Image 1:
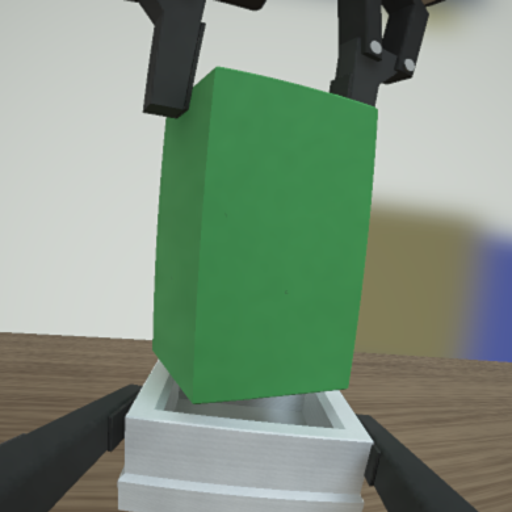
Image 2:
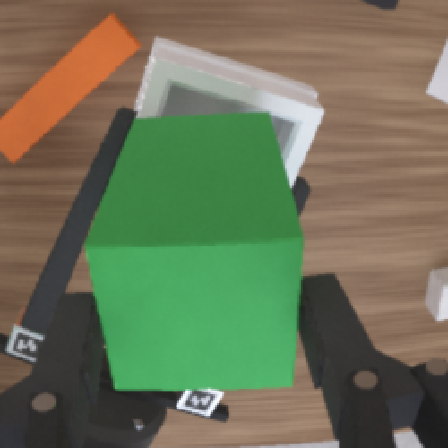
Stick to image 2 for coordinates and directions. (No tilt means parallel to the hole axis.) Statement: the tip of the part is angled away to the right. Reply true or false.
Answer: true
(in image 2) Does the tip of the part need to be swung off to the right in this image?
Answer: No.
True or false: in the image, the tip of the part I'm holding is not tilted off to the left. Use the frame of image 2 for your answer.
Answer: True
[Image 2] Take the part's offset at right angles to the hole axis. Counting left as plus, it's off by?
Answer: 4 mm
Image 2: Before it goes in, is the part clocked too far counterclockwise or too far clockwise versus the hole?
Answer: counterclockwise
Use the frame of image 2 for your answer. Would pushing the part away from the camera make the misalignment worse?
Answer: Yes
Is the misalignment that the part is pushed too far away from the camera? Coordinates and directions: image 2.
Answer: Yes
